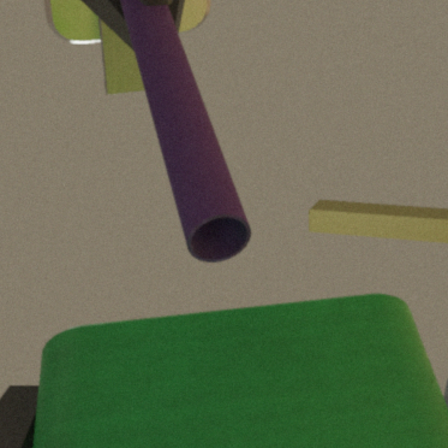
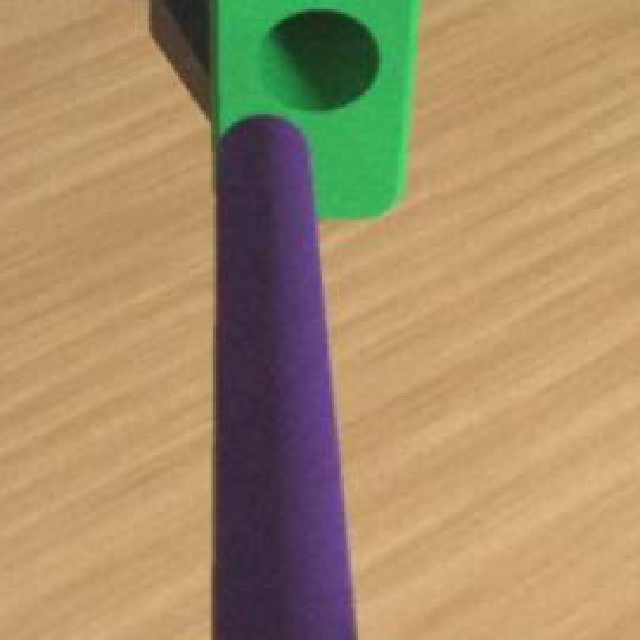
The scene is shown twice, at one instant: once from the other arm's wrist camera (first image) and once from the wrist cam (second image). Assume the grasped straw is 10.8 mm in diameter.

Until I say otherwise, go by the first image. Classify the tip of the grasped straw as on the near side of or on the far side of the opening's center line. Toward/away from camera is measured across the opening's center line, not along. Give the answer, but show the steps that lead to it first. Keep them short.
The first image: tip at (219, 239), opening at (229, 361)
The second image: tip at (262, 155), opening at (318, 61)
Let g be the gap along the axis, d the offset away from the first image's camera, and s the offset to the right in the first image
s ≈ 1.1 mm
In the first image it looks 19.2 mm out along the axis: 0.82 g - 0.57 d = 19.2
In the second image it looks -7.1 mm across the axis (right is positive): 0.98 d - 0.17 s = -7.1
Solving: g = 18.5 mm, d = -7.1 mm
Answer: near side

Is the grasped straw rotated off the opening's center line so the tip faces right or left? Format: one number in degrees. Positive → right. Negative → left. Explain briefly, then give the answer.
Tip at (219, 239)
50 mm back along its center line: (167, 75)
If it were straight, that would be at (194, 70)
The difference has a component of 27.8 px left
At about 4.66 px/mm, that's 27.8 / 4.66 = 6.0 mm
Its back end leans asin(6.0 / 50) = 7° that way, so its tip points right
Answer: 7

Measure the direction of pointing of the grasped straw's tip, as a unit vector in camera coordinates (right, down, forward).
[0.27, 0.58, -0.77]

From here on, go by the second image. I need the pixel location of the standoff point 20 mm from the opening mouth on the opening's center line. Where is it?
(325, 159)

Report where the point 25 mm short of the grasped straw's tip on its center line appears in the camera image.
(268, 281)

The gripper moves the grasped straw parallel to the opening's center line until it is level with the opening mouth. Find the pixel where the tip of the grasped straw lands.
(261, 65)

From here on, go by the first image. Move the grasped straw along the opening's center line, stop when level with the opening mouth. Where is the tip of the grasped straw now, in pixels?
(233, 331)
